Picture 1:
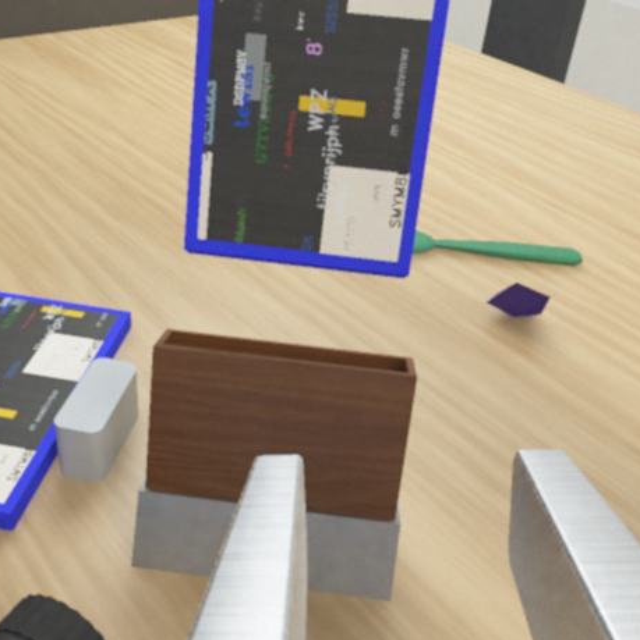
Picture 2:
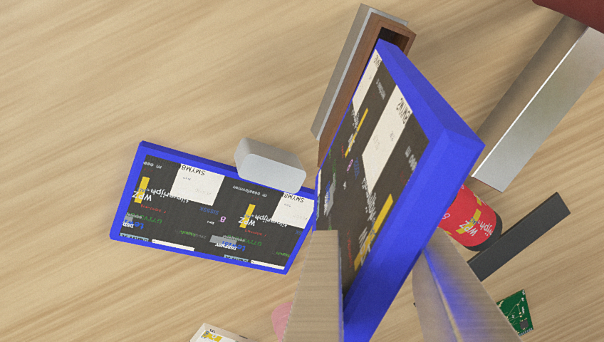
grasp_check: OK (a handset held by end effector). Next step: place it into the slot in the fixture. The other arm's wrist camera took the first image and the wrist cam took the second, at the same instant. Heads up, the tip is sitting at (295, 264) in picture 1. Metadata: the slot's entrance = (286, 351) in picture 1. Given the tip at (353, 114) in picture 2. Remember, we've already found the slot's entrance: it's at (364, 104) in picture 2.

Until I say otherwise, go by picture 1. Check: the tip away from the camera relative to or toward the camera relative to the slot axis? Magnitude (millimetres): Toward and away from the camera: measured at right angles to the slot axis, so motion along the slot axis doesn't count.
6.2 mm away
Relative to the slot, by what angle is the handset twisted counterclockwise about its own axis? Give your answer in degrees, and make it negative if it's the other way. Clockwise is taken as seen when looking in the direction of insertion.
-2
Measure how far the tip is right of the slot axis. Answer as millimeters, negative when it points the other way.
+0.1
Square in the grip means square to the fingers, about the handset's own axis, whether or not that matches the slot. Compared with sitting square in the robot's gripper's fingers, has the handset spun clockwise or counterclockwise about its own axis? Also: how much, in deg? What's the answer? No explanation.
25° clockwise
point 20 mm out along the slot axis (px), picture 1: (293, 286)
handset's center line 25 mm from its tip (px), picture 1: (304, 178)
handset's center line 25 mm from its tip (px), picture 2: (356, 132)
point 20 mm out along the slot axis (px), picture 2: (366, 116)
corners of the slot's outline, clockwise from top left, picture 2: (381, 26), (409, 37), (348, 174), (323, 164)
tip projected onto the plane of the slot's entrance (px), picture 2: (351, 100)
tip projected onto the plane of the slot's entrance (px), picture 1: (287, 345)
